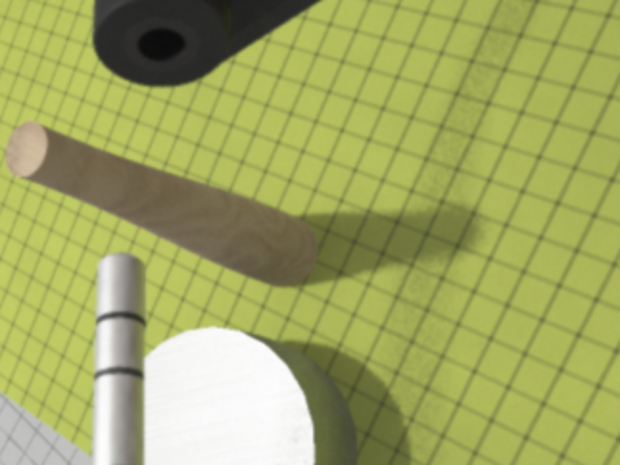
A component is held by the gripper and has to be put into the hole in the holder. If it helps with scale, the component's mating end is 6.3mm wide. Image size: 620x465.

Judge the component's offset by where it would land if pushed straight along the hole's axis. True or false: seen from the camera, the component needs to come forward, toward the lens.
True
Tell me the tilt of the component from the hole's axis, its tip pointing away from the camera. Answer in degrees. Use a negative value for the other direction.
1
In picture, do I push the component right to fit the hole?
Yes
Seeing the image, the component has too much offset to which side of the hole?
The left
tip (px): (121, 260)
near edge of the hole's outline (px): (162, 27)
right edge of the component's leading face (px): (138, 260)
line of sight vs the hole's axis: 49 degrees
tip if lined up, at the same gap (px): (162, 227)
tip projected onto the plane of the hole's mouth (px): (124, 86)
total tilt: 1 degree
